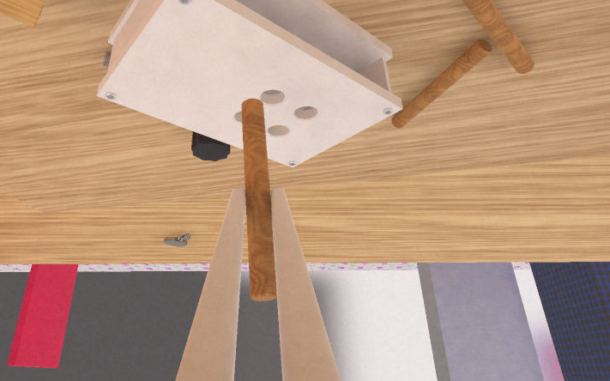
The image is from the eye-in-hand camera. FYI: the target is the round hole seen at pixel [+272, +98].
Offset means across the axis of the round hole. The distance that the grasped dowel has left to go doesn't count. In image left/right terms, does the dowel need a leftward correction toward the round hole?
No
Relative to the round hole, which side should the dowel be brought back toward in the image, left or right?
Right
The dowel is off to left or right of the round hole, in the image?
Left
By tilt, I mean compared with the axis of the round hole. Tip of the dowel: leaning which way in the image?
Left
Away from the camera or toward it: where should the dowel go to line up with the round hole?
Away from it
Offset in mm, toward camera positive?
21.6 mm
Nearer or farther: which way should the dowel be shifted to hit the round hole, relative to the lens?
Farther
